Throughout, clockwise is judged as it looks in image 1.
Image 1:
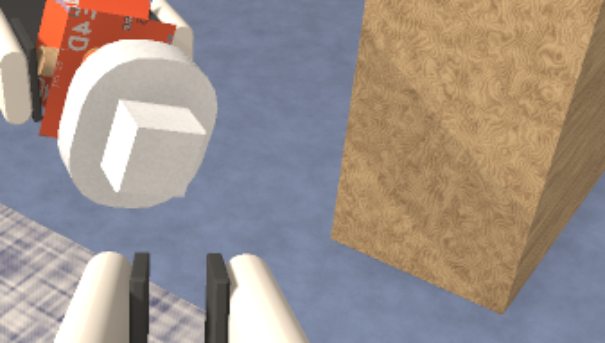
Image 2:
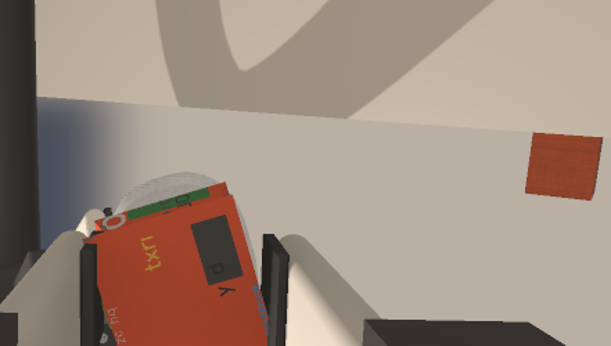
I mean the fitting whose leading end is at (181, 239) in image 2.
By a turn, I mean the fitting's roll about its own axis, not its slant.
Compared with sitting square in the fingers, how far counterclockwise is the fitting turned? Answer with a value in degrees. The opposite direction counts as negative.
-18
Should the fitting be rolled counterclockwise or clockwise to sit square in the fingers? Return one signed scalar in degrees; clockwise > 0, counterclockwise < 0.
-18
